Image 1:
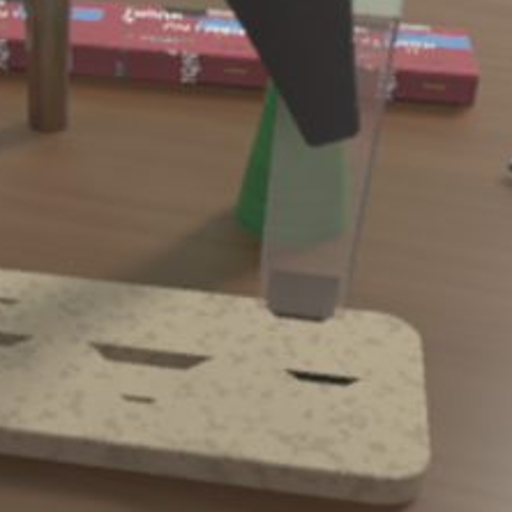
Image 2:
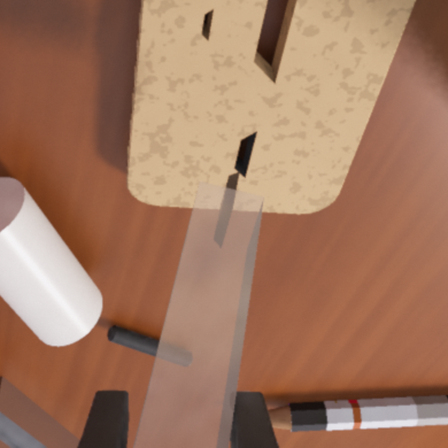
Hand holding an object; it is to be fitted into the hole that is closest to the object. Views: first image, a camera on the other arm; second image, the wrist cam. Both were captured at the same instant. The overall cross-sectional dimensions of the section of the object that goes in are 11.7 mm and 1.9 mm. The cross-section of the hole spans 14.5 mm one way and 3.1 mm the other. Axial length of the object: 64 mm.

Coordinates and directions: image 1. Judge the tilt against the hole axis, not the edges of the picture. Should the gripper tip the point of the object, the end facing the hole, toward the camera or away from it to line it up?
Toward the camera

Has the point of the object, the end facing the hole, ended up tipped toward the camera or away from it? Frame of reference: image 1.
Away from it

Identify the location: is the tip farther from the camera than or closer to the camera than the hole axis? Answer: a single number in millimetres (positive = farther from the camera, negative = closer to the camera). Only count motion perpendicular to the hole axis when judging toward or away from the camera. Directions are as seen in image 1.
-5.9

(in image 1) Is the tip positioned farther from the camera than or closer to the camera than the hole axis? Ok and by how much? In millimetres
closer, 5.9 mm

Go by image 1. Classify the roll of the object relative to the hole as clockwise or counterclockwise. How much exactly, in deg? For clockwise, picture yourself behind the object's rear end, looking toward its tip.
clockwise, 1.6 deg
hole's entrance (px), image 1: [322, 378]
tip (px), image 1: [298, 316]
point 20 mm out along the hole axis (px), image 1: [336, 286]
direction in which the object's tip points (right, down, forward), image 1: [0.01, 0.69, 0.72]
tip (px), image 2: [229, 190]
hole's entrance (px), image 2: [244, 154]
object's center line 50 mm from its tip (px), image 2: [178, 444]
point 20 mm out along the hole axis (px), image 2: [253, 225]
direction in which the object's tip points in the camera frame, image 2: [0.18, -0.64, 0.75]
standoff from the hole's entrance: 16.6 mm
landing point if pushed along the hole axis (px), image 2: [223, 132]
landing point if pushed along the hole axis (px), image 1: [288, 393]
